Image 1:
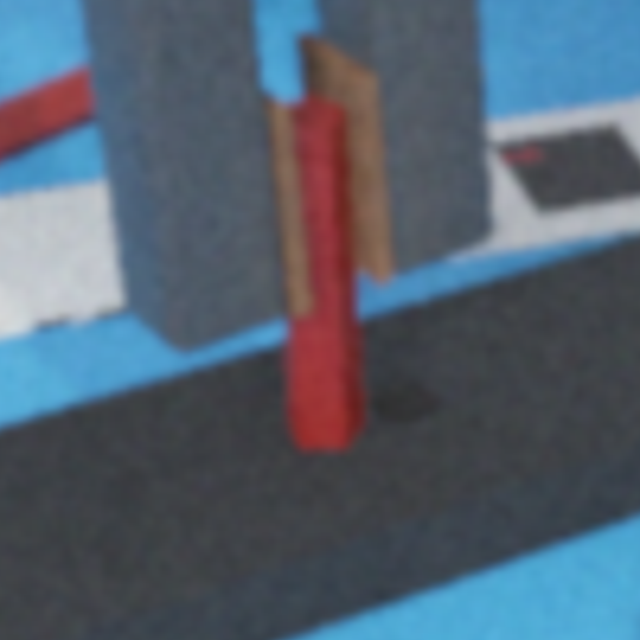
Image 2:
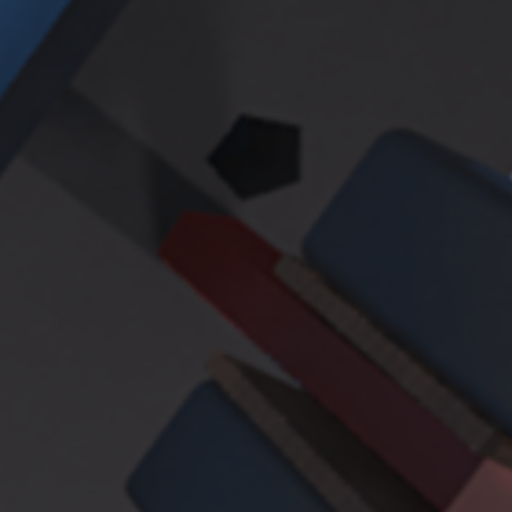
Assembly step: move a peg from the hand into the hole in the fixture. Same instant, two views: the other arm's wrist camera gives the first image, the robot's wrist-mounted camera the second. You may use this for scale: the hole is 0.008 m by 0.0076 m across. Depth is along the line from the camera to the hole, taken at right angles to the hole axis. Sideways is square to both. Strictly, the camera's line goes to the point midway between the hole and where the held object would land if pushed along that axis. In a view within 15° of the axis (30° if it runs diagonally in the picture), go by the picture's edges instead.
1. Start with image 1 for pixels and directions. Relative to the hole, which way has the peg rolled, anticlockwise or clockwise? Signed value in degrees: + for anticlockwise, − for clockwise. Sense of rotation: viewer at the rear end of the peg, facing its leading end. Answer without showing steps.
4
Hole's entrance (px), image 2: (258, 156)
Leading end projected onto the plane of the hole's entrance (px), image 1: (326, 432)
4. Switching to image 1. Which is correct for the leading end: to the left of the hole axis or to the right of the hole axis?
Left
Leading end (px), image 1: (326, 431)
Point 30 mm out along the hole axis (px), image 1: (393, 138)
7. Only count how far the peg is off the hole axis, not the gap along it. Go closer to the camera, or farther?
Farther.
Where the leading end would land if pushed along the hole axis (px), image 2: (201, 246)
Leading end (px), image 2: (202, 247)
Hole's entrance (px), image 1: (404, 402)
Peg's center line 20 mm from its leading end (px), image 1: (316, 256)
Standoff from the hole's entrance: 0.1 mm
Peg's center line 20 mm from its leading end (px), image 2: (352, 374)
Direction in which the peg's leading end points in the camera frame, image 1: [-0.04, 0.86, 0.51]
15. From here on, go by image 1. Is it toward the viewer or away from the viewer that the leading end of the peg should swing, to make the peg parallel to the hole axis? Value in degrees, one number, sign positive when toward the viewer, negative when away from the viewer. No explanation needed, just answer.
0
